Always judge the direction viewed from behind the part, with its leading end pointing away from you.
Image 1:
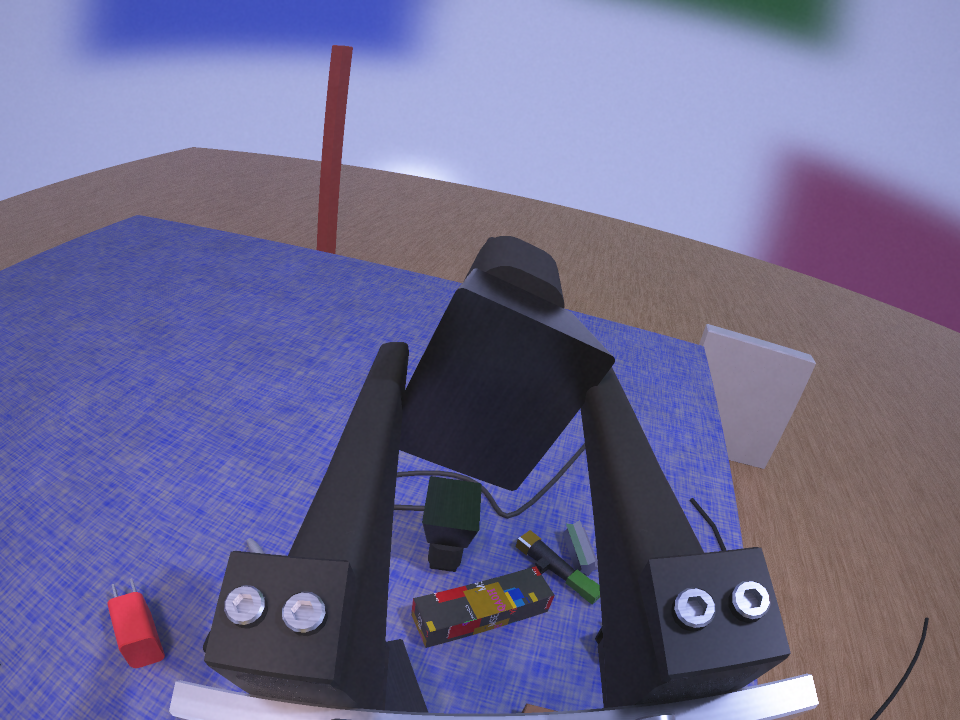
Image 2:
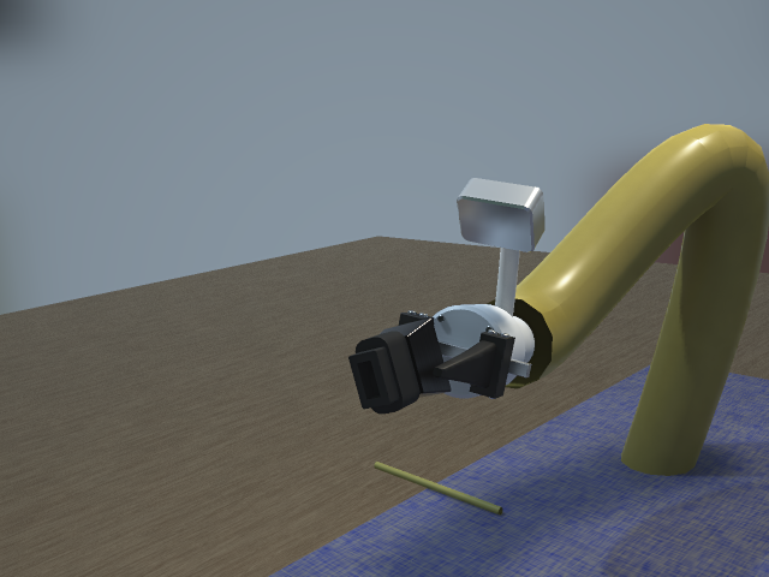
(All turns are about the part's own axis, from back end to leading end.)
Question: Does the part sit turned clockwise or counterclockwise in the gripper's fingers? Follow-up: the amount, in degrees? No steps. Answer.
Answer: Clockwise, 26°

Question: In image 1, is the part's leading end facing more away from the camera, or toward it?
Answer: Away
